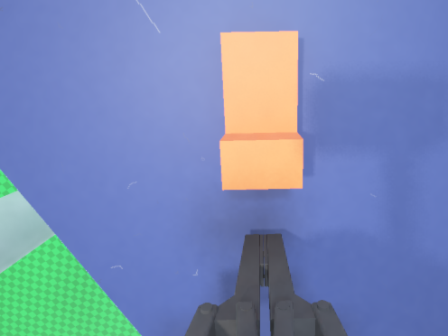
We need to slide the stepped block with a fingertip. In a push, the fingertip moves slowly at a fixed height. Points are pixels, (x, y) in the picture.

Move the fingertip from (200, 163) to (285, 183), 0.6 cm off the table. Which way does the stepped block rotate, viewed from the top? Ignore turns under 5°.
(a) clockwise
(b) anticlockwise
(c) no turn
b
